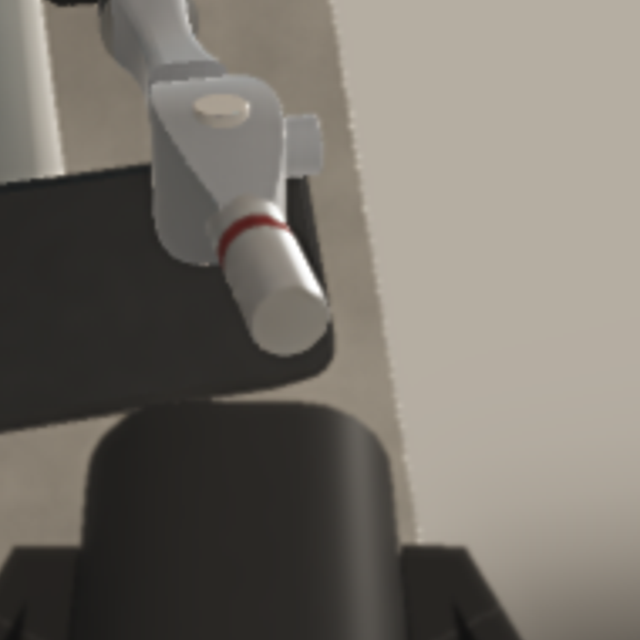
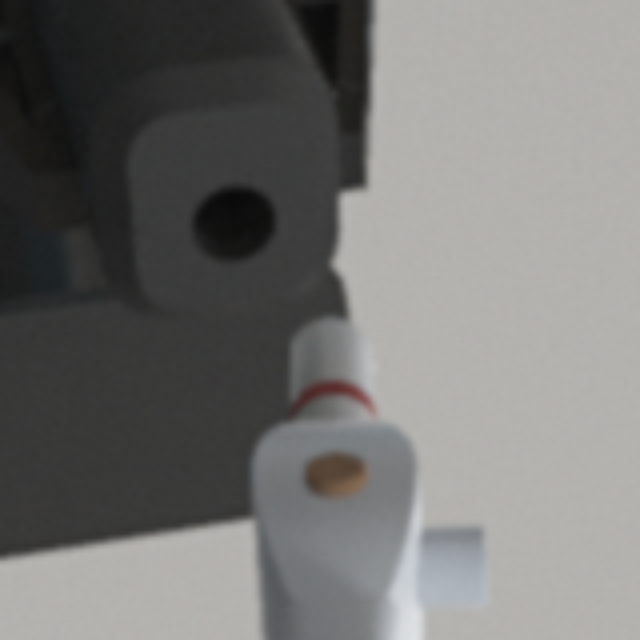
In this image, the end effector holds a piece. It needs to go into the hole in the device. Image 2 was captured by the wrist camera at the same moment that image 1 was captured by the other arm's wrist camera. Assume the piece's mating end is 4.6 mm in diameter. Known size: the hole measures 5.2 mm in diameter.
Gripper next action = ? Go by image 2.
Tilt the piece's back end 9 deg right and 9 deg away from the camera, pivoting on its leading end. Shift the piece 2 mm left. Then guide it straight in.
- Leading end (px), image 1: (289, 321)
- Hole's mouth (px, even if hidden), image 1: (249, 496)
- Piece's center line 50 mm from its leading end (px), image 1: (142, 10)
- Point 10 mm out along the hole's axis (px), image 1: (248, 379)
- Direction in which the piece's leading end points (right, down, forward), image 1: [0.20, 0.46, -0.86]
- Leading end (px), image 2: (330, 354)
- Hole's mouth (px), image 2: (234, 224)
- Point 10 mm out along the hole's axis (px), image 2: (268, 309)
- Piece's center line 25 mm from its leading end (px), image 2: (340, 594)
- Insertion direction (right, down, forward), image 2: [-0.23, -0.60, 0.76]
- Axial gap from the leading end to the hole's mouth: 16 mm
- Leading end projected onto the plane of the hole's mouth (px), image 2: (271, 216)
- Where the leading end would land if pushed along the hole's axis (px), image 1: (296, 499)
